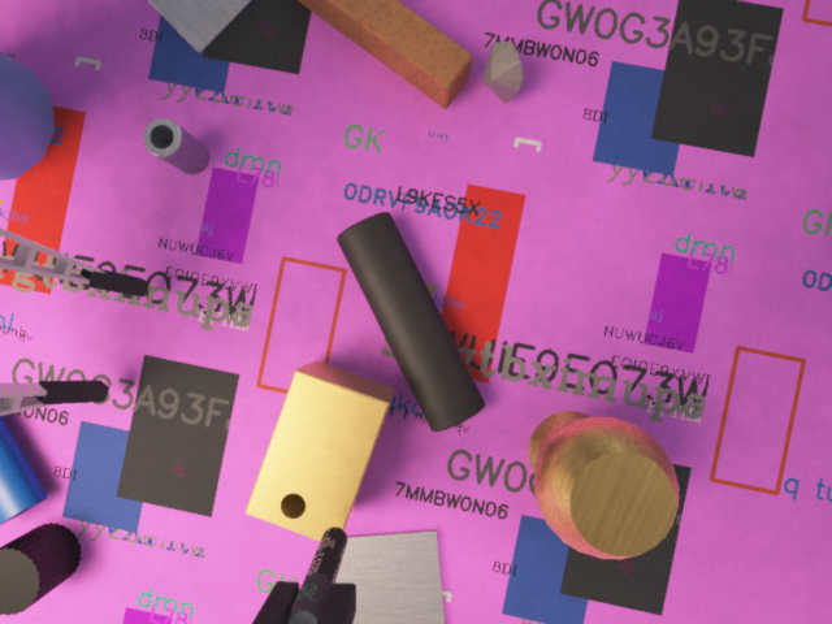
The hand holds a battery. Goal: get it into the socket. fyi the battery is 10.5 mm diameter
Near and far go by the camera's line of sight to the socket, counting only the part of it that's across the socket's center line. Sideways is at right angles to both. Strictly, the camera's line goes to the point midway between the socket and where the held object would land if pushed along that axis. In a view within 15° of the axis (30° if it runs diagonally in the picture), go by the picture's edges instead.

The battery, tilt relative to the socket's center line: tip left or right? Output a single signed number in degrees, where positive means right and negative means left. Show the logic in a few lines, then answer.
Tip at (335, 538)
30 mm back along its center line: (315, 592)
If it were straight, that would be at (313, 591)
The difference has a component of 2.1 px right
At about 2.97 px/mm, that's 2.1 / 2.97 = 0.7 mm
Its tail end leans asin(0.7 / 30) = 1° that way, so its tip points left
So: -1
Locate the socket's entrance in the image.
(293, 506)
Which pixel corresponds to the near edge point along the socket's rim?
(299, 494)
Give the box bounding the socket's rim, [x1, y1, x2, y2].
[280, 493, 305, 518]
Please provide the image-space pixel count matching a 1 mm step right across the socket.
2.2
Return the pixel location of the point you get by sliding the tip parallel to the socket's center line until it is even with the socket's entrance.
(340, 524)
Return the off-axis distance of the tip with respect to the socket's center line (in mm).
22.9 mm
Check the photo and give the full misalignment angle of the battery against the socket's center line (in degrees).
1 degree
